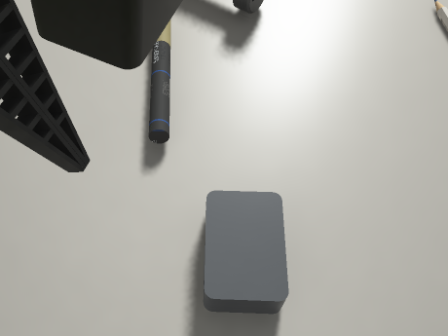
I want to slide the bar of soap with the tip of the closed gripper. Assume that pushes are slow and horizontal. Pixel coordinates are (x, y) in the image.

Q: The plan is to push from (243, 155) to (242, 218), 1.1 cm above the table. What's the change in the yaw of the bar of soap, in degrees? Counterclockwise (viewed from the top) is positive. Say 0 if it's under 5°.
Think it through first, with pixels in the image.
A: In the image, it goes mostly down.
The center of mass is at (243, 250).
The push's line passes through the center of mass.
Pushing down, through the center of mass, slides it with almost no turn.
Answer: 0
